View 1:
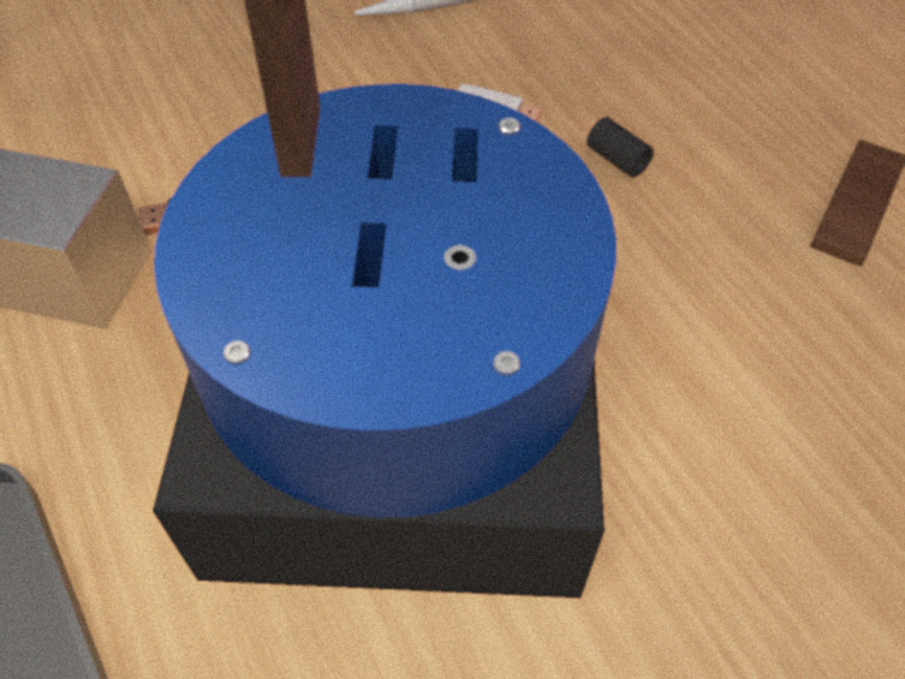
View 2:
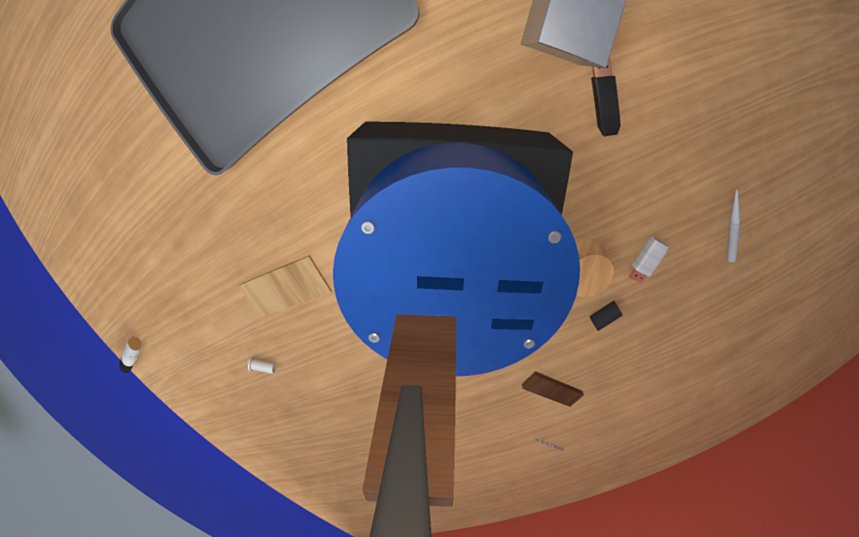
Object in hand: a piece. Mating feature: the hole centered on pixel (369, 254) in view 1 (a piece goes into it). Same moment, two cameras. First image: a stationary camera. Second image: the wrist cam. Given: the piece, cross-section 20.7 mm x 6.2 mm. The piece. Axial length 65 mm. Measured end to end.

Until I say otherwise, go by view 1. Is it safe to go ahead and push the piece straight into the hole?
Not yet. Roll the piece 2° clockwise, as seen from its rear end. Shift the piece 11.6 mm right and 2.8 mm to the far side. Then slide it straight in.
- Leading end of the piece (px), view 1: (301, 141)
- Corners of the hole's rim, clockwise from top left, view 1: (360, 222), (386, 223), (379, 287), (351, 286)
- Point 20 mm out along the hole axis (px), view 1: (363, 196)
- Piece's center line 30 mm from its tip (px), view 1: (279, 16)
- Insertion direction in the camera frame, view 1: [0.00, 0.58, 0.81]
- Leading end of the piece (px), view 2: (426, 321)
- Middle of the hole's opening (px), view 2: (440, 283)
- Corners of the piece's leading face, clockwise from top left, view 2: (396, 313), (456, 315), (455, 329), (397, 327)
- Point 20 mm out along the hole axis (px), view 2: (440, 310)
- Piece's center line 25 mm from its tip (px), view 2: (420, 375)
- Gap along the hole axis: 40.5 mm
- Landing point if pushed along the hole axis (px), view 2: (429, 262)
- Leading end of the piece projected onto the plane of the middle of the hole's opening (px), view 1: (323, 268)
